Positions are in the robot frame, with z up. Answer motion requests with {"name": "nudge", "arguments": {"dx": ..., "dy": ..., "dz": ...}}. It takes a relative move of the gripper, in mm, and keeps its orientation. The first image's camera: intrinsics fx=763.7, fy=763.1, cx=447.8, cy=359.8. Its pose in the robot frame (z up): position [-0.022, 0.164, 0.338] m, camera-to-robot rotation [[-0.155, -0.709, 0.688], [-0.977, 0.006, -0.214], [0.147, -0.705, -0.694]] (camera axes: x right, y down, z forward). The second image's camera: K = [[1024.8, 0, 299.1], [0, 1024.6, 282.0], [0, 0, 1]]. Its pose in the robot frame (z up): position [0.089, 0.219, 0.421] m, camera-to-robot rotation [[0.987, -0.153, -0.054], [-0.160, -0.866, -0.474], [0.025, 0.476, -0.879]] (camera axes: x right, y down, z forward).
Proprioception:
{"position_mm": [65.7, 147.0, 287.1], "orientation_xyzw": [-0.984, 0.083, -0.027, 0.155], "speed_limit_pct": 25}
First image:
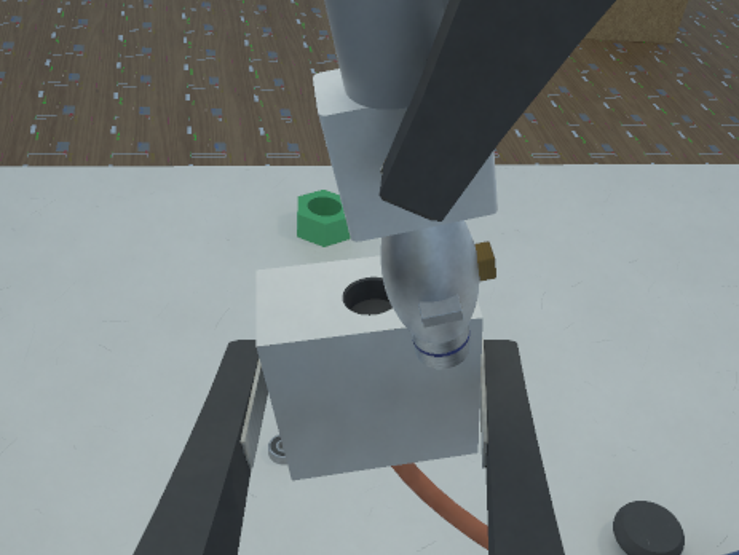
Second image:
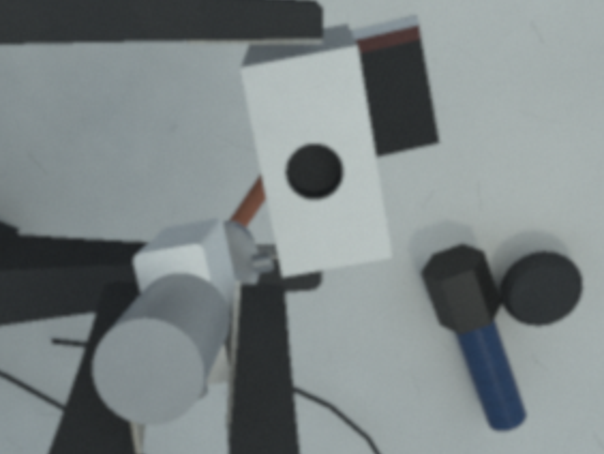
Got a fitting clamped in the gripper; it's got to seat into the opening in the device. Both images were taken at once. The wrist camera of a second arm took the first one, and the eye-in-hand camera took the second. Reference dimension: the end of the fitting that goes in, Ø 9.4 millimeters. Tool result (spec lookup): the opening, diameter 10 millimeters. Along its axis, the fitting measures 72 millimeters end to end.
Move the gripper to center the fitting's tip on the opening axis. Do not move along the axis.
{"name": "nudge", "arguments": {"dx": 17.6, "dy": 10.6, "dz": -1.7}}

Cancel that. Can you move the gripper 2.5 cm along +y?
{"name": "nudge", "arguments": {"dx": 0.0, "dy": 25.0, "dz": 0.0}}
